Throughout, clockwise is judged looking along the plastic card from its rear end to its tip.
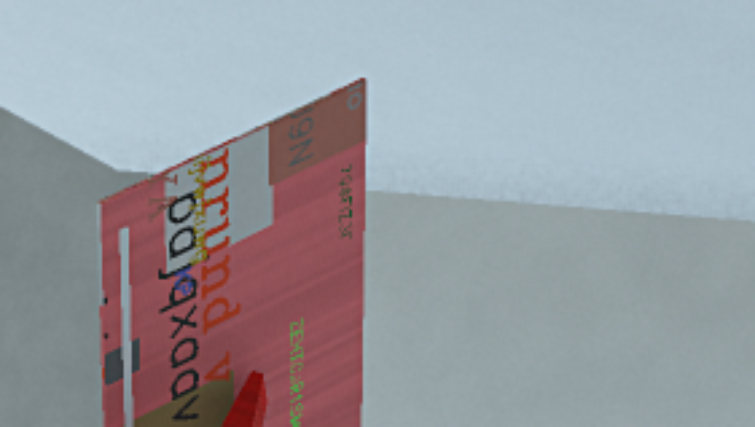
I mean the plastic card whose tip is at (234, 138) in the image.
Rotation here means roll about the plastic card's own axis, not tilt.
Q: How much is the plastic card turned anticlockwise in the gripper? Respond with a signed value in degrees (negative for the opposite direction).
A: 25
